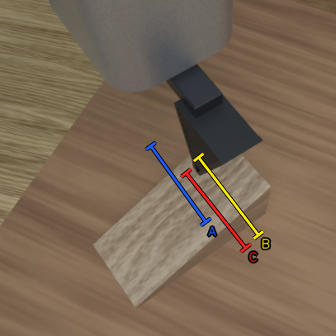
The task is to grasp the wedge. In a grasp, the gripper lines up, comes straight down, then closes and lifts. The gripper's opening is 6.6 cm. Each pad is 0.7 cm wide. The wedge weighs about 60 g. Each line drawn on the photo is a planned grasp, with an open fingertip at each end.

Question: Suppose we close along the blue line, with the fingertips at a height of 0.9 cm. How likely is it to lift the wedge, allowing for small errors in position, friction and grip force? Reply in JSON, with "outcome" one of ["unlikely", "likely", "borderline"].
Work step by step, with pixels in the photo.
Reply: Open fingertips: (150, 146) and (205, 221)
Way in: a finger hits the wedge at (211, 210).
Answer: {"outcome": "unlikely"}
